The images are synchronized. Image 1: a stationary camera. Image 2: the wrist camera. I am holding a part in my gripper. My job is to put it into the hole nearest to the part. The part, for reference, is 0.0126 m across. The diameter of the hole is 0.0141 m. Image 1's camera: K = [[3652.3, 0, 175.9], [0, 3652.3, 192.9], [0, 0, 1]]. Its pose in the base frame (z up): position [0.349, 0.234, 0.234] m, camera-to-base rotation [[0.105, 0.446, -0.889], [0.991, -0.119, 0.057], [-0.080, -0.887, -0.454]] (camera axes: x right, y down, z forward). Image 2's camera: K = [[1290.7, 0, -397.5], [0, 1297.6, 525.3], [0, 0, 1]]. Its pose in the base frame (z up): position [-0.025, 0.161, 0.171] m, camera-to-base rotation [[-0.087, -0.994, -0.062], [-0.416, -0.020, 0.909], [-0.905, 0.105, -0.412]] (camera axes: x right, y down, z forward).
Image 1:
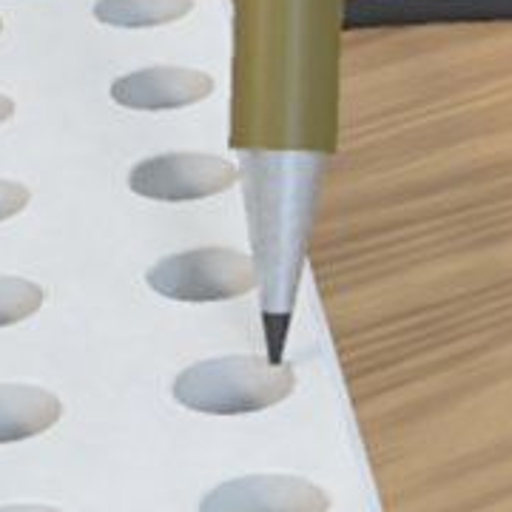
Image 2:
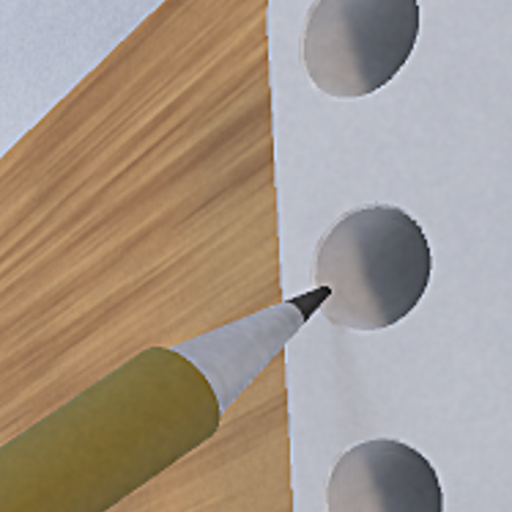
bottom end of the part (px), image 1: [274, 365]
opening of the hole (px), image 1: [233, 381]
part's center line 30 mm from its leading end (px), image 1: [284, 104]
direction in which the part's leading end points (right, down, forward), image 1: [-0.04, 1.00, 0.00]
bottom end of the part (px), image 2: [326, 290]
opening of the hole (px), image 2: [368, 269]
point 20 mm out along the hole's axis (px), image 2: [248, 273]
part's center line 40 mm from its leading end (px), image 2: [76, 462]
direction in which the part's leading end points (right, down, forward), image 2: [0.83, -0.53, 0.20]
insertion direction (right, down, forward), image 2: [0.90, -0.11, 0.41]
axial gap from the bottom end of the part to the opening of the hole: 0.4 mm
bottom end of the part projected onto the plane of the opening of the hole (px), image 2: [329, 290]
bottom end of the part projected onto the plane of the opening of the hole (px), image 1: [275, 368]
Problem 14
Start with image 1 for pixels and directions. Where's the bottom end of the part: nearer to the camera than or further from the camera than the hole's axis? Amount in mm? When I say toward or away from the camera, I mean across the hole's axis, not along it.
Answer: further, 2.1 mm
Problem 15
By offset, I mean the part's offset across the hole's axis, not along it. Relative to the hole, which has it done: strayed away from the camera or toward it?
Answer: away
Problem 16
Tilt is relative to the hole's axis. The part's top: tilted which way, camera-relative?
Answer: Away from the camera.
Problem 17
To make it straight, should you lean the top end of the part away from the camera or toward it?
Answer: toward
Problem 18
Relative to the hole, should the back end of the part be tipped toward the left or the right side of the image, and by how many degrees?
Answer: Toward the left side, 7 degrees
